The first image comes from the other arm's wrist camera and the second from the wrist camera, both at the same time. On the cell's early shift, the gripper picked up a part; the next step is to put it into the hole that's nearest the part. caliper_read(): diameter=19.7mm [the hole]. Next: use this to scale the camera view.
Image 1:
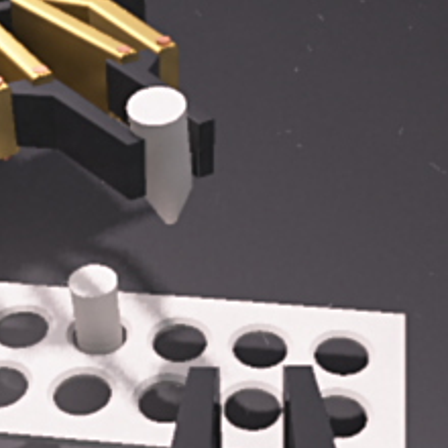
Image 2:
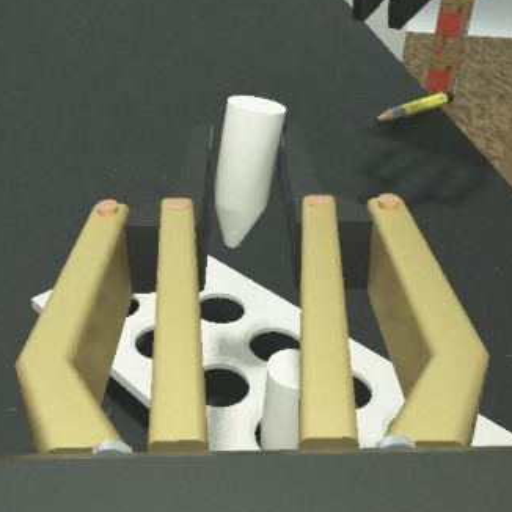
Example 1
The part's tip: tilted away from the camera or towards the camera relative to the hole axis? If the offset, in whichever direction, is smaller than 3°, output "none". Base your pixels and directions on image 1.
away

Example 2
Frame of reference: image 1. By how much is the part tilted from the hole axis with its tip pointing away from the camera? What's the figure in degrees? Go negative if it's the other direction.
7
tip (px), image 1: (170, 219)
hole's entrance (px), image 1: (179, 339)
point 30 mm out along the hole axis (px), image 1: (176, 273)
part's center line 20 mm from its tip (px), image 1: (164, 169)
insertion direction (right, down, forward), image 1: [-0.01, 0.67, 0.74]
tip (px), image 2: (231, 244)
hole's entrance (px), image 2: (220, 380)
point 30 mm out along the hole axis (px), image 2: (224, 304)
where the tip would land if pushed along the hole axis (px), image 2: (222, 381)
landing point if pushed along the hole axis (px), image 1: (176, 339)
